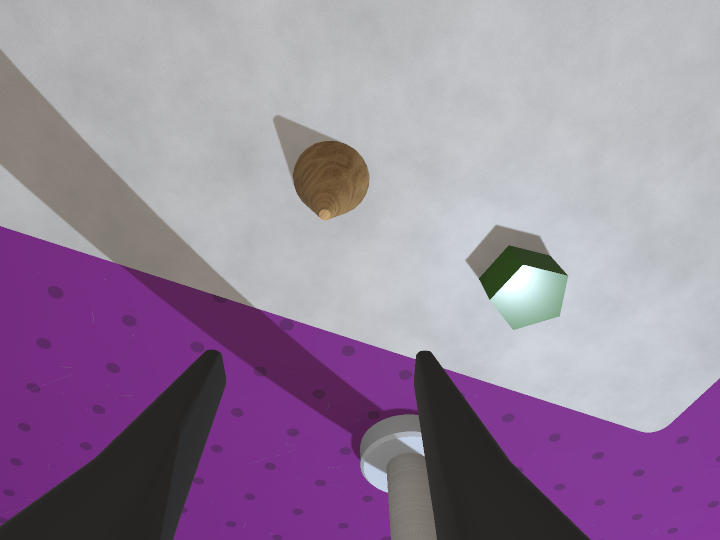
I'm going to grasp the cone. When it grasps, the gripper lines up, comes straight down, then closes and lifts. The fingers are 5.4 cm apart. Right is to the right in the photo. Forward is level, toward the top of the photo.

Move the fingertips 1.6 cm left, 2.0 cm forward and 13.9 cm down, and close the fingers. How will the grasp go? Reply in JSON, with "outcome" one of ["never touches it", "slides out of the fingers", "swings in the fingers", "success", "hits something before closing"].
{"outcome": "never touches it"}
